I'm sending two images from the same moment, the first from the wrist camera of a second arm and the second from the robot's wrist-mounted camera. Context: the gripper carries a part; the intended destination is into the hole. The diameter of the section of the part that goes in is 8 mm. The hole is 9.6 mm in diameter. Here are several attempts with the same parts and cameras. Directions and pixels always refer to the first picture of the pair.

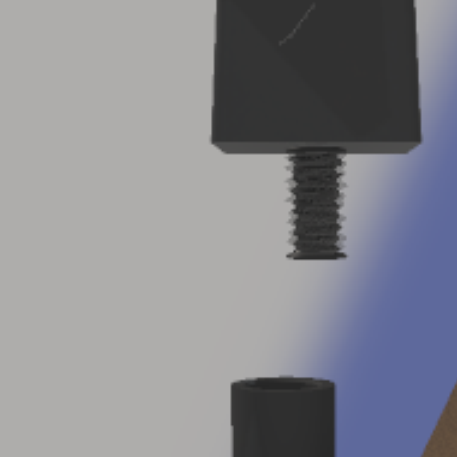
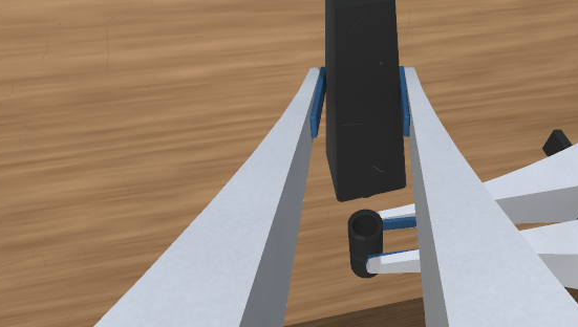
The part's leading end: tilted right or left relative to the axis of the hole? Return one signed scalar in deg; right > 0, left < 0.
0

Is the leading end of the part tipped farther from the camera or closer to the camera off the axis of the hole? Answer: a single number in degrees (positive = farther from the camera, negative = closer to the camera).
0
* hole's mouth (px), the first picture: [283, 384]
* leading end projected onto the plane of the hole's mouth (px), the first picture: [317, 385]
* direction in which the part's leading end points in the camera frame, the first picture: [0.00, 0.97, 0.24]

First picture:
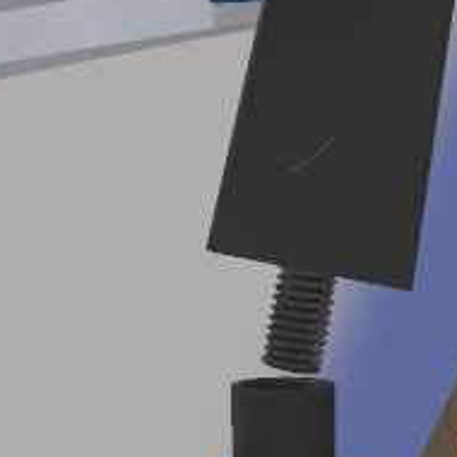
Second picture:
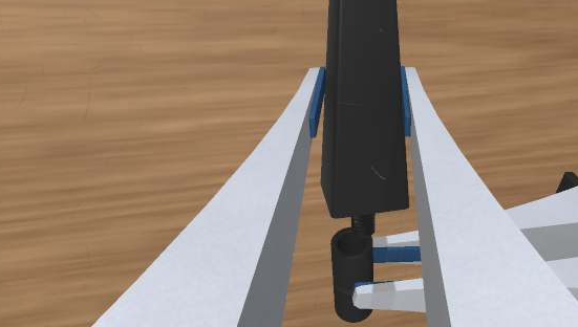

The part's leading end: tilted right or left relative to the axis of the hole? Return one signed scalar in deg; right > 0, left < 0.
-11

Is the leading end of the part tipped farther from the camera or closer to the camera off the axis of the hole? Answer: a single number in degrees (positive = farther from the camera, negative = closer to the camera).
3
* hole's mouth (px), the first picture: [283, 384]
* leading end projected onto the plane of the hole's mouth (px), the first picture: [291, 388]
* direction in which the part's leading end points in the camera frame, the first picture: [-0.19, 0.94, 0.28]

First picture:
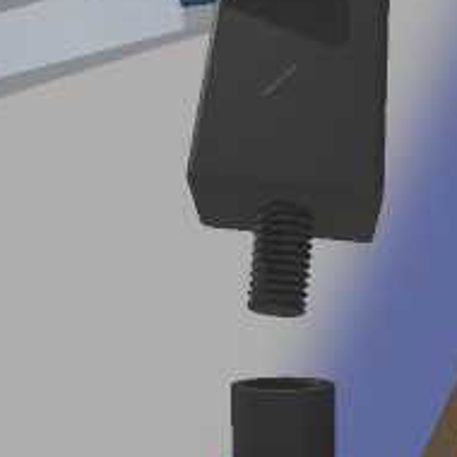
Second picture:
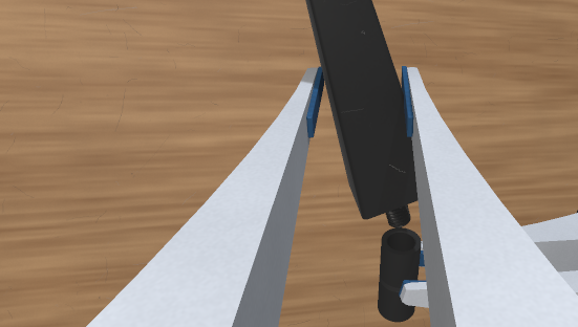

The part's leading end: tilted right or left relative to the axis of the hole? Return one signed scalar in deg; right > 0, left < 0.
-6

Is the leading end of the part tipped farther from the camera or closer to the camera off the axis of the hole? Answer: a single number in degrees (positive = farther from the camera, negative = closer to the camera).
-16
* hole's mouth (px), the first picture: [283, 384]
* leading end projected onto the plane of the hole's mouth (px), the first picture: [277, 382]
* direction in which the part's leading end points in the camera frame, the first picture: [-0.09, 0.99, -0.04]

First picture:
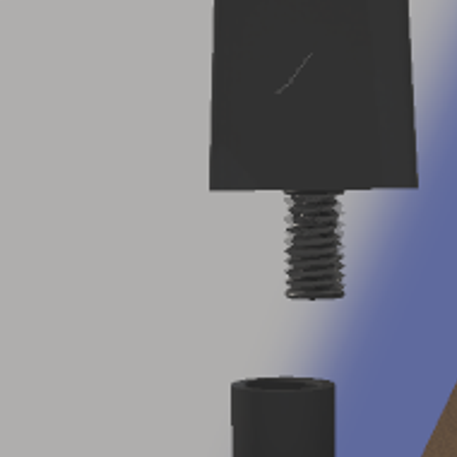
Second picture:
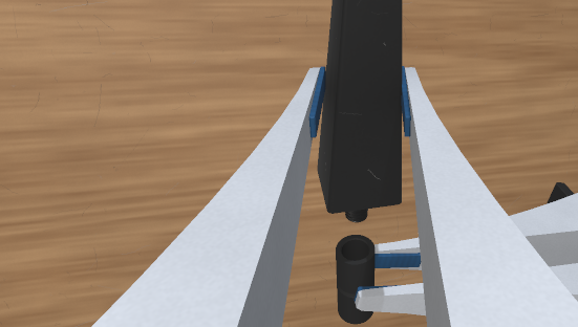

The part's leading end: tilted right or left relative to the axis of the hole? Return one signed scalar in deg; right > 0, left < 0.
1

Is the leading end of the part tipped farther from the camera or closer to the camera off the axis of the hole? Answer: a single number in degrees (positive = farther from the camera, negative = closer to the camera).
2
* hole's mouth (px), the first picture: [283, 384]
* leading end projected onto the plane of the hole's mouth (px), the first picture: [315, 385]
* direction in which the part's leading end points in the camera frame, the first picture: [0.01, 0.96, 0.28]

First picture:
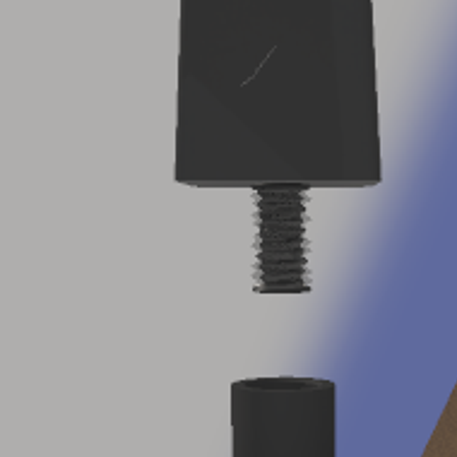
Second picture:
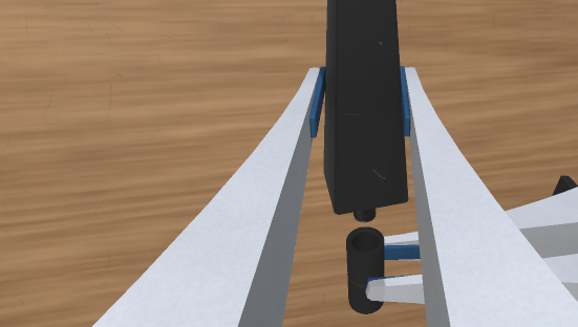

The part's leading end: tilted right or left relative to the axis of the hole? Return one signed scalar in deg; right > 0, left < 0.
0

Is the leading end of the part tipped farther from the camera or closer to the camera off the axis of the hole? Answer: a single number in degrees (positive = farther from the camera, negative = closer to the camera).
0
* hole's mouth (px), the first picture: [283, 384]
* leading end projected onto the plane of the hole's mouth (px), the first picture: [283, 384]
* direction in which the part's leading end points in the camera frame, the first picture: [0.00, 0.97, 0.24]

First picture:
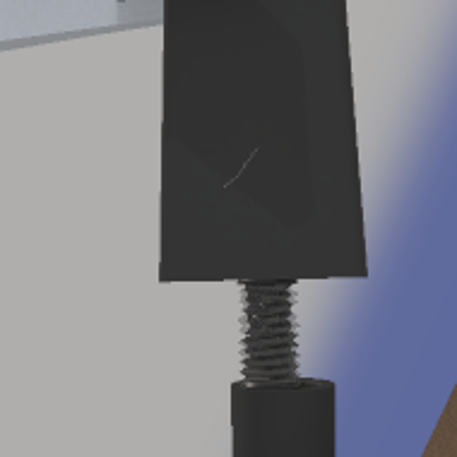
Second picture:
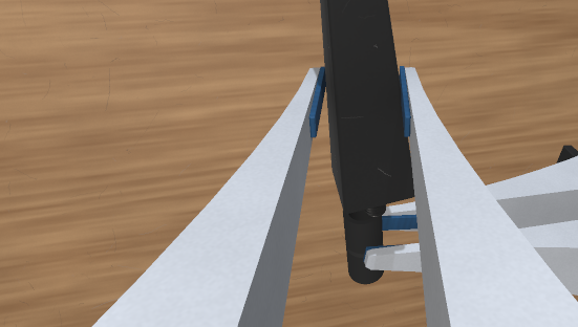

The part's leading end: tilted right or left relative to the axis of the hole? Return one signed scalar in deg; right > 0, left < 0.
1

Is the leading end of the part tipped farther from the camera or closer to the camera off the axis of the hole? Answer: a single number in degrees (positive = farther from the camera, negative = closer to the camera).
-3
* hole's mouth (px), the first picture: [283, 384]
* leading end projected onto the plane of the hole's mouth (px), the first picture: [270, 389]
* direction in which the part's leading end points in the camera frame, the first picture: [0.02, 0.98, 0.19]
